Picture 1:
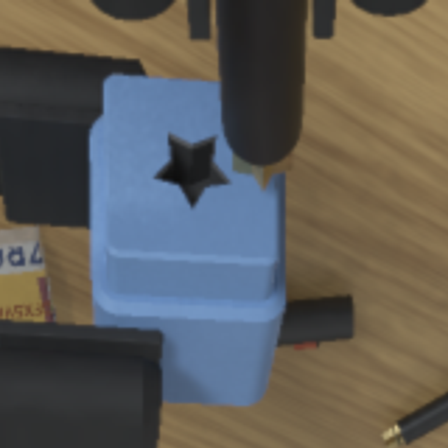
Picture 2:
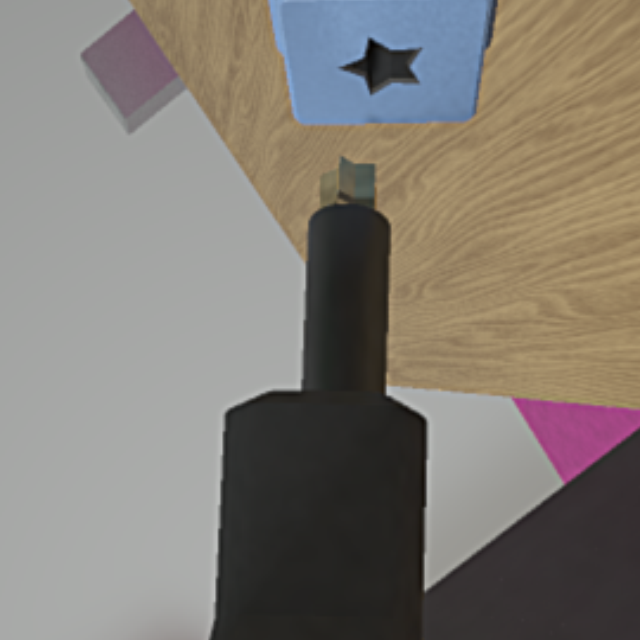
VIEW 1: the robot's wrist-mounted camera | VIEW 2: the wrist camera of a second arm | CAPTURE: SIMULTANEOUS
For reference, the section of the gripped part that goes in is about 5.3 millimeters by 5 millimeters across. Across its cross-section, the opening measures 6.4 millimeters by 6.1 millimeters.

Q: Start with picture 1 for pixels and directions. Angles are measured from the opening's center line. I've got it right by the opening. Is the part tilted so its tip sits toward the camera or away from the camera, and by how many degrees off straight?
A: Tip away from the camera, 3°
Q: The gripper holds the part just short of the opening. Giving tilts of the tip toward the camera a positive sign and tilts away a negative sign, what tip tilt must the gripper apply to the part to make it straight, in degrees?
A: +3°
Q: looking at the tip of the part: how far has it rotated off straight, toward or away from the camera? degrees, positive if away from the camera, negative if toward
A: +3°
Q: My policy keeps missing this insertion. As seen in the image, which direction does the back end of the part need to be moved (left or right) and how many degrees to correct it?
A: Right, 6 degrees
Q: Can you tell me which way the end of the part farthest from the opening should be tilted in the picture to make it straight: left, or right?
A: Right
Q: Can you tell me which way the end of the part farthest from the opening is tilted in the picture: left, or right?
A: Left
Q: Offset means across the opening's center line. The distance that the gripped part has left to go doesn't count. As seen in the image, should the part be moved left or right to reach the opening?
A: Left
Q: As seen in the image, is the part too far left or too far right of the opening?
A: Too far right
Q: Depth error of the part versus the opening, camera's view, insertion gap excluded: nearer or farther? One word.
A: nearer
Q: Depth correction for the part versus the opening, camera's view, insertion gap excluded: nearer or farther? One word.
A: farther
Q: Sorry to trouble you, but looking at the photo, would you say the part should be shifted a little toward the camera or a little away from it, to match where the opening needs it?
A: away
